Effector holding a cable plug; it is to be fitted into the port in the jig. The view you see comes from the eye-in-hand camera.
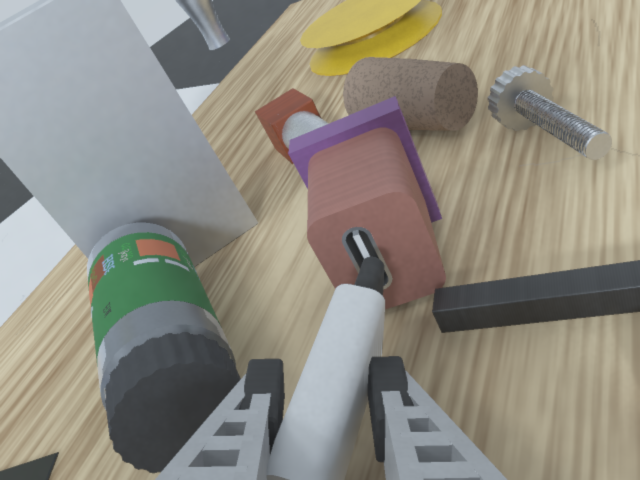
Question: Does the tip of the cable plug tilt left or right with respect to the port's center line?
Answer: Right
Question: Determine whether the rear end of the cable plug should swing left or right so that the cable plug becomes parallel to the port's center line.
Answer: Right
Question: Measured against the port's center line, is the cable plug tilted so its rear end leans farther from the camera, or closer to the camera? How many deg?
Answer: Farther, 7°
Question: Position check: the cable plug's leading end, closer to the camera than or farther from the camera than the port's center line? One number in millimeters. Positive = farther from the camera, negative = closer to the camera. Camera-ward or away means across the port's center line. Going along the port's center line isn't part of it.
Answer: 0.6
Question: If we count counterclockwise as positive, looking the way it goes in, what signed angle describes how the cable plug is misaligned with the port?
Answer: -23°
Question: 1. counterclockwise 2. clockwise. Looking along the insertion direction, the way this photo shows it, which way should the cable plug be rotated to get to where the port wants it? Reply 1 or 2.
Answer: 1
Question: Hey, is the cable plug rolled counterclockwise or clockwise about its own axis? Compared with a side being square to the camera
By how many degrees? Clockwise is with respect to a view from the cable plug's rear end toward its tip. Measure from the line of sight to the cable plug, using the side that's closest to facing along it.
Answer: Counterclockwise, 11°
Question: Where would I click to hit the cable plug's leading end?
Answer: [373, 283]
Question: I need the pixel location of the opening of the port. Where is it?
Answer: [367, 260]
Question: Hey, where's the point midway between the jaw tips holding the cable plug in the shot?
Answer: [325, 377]
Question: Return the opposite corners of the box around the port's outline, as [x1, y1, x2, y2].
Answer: [345, 230, 388, 287]
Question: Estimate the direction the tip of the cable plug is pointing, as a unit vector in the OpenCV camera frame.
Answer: [0.31, -0.68, 0.67]
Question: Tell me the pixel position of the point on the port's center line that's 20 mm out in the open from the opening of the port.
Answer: [374, 318]
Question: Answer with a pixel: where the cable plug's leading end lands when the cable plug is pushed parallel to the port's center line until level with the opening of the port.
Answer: [370, 261]
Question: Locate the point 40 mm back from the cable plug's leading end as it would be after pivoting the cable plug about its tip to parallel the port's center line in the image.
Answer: [391, 432]
